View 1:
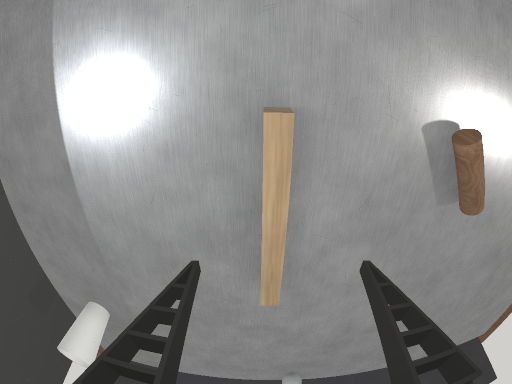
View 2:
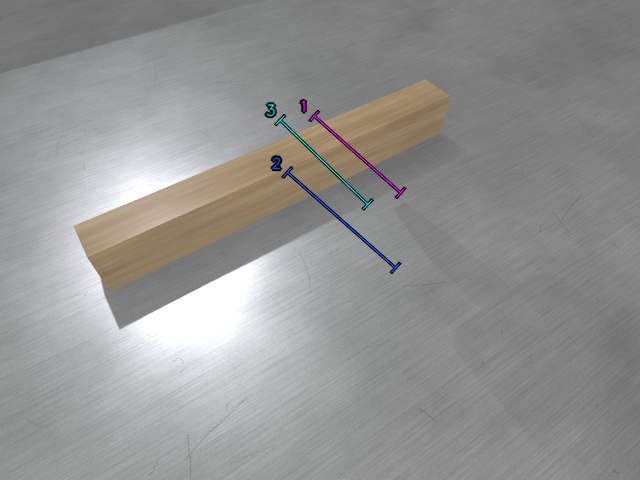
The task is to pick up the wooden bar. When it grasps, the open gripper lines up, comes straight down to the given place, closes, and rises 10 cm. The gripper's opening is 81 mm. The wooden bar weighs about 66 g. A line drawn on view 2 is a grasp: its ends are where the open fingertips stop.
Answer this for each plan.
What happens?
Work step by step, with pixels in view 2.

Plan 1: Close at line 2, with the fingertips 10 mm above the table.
Open fingertips: (287, 172) and (395, 267)
Way in: a finger hits the wooden bar at (287, 142).
Answer: A finger hits the wooden bar on the way in.
